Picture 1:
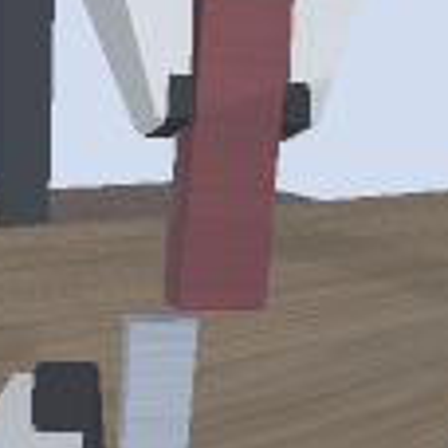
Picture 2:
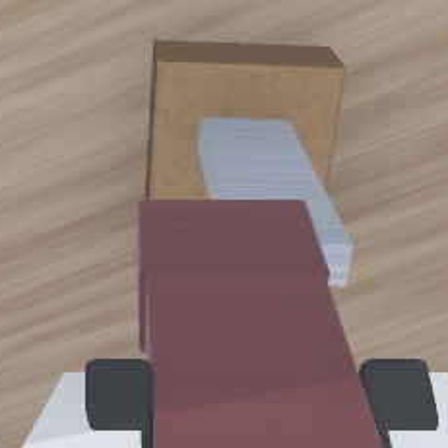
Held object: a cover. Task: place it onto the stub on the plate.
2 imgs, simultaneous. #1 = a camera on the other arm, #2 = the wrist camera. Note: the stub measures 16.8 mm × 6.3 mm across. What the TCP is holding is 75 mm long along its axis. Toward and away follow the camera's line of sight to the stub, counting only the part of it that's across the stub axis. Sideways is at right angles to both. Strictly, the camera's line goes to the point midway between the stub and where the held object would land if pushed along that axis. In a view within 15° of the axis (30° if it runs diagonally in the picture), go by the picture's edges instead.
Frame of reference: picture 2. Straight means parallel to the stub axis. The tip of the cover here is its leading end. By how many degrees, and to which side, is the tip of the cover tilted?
2° to the right
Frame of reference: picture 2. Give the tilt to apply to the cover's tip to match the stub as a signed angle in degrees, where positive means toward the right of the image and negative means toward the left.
-2°
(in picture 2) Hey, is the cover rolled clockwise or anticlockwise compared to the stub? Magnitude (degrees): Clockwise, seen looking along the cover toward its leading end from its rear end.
Anticlockwise, 2 degrees
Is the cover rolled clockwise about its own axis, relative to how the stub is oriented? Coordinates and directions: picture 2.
No
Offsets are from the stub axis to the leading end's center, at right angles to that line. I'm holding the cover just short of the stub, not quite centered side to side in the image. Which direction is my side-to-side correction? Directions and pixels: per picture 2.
Rightward.
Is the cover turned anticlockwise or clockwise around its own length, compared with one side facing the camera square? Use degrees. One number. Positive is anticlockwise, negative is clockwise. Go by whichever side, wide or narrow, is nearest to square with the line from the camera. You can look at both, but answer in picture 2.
-12
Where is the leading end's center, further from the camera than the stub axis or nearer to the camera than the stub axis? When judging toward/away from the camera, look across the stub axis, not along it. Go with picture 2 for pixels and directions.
Nearer
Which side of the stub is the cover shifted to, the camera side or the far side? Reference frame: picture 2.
The camera side, 9.1 mm.
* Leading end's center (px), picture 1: (213, 305)
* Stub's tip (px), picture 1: (161, 317)
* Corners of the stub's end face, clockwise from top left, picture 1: (124, 314), (190, 313), (197, 320), (131, 321)
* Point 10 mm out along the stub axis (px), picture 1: (164, 277)
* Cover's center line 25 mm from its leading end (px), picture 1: (222, 199)
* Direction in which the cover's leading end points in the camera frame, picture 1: [-0.07, 0.94, 0.34]
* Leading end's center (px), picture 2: (219, 240)
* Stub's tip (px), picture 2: (291, 264)
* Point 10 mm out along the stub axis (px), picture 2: (302, 294)
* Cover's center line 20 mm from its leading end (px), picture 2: (232, 312)
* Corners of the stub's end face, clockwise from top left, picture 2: (235, 241), (353, 245), (345, 285), (231, 282)
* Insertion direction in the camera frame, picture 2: [-0.02, -0.56, 0.83]
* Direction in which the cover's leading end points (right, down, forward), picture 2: [0.00, -0.61, 0.80]
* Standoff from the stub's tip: 4.4 mm
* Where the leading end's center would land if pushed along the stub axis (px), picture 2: (216, 228)
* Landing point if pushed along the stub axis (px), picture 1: (211, 322)
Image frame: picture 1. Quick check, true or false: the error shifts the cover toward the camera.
True
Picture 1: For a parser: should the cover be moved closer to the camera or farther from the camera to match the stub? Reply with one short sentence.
It should be moved farther from the camera.
